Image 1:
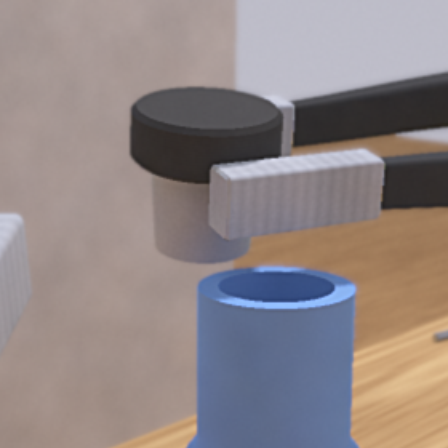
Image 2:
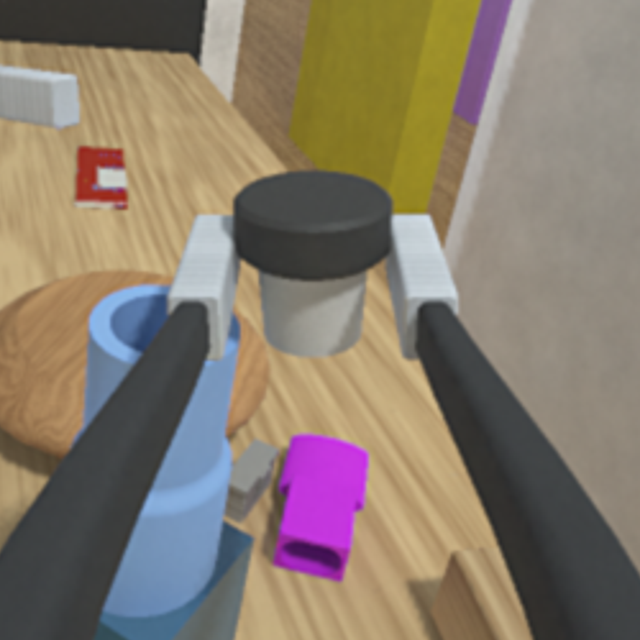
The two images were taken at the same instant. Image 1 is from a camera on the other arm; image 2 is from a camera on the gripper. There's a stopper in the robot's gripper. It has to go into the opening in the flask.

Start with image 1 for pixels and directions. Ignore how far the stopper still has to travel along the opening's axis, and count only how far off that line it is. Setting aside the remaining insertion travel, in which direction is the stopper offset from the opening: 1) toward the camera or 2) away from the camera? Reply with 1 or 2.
2
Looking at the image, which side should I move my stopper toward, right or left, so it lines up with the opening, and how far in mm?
Right, 13.3 mm
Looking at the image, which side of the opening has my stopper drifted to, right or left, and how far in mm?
Left, 13.3 mm
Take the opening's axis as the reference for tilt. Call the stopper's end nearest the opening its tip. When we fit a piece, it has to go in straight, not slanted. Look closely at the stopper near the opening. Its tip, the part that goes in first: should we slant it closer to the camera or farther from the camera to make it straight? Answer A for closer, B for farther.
A
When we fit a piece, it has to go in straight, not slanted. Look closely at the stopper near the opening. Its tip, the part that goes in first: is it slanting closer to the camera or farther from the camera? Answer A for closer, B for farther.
B
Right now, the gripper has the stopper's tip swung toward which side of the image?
Left
